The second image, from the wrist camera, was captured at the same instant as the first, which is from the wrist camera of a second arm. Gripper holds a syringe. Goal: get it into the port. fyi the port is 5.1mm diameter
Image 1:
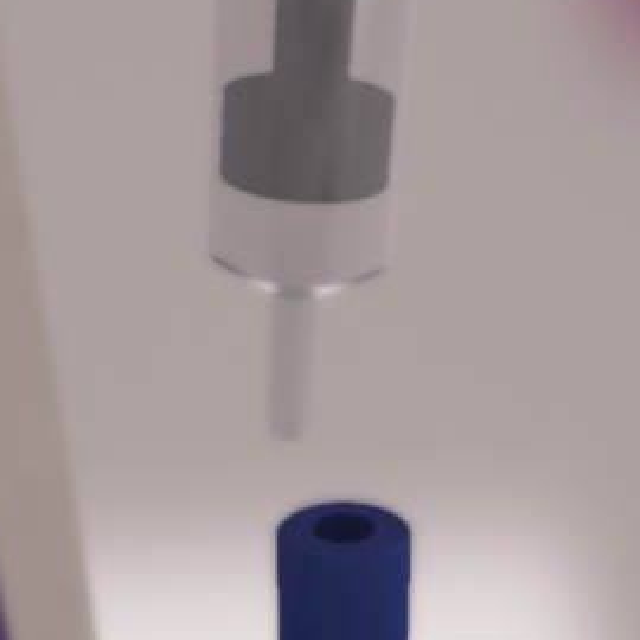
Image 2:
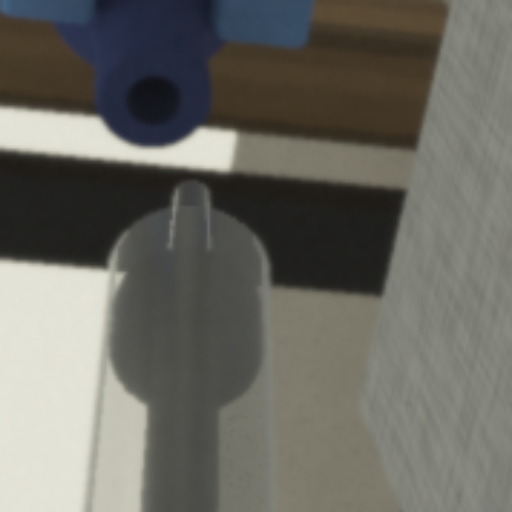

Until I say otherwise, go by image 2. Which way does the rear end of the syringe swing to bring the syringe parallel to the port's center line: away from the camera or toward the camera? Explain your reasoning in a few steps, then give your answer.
If it were straight, the syringe would be seen about 32° from end-on
It's seen about 28° from end-on
Its rear end leans 32 - 28 = 4° toward the camera, so its tip points away from the camera
Answer: Away
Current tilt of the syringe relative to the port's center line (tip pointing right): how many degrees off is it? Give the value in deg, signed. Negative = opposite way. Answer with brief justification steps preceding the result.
Tip at (191, 195)
30 mm back along its center line: (184, 373)
If it were straight, that would be at (208, 394)
The difference has a component of 22.3 px left
At about 12.81 px/mm, that's 22.3 / 12.81 = 1.7 mm
Its rear end leans asin(1.7 / 30) = 3° that way, so its tip points right
Answer: 3
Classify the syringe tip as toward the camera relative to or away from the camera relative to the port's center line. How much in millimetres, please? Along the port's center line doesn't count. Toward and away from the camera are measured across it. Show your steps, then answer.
Image 2: tip at (191, 195), port at (153, 100)
Image 1: tip at (286, 432), port at (343, 527)
Let g be the gap along the axis, d the offset away from image 2's camera, and s the offset to the right in image 2
s ≈ 2.8 mm
In image 2 it looks 8.7 mm out along the axis: 0.48 g + 0.88 d - 0.01 s = 8.7
In image 1 it looks 7.5 mm out along the axis: 0.89 g + 0.43 d - 0.11 s = 7.5
Solving: g = 5.4 mm, d = 7.0 mm
Answer: Away, 7.0 mm
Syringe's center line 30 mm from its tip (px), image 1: (312, 47)
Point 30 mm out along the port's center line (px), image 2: (164, 285)
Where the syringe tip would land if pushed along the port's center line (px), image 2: (189, 165)
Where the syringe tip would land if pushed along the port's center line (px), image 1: (287, 493)
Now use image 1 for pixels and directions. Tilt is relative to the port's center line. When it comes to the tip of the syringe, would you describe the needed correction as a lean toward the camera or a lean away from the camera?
Toward
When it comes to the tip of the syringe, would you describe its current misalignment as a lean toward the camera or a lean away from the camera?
Away
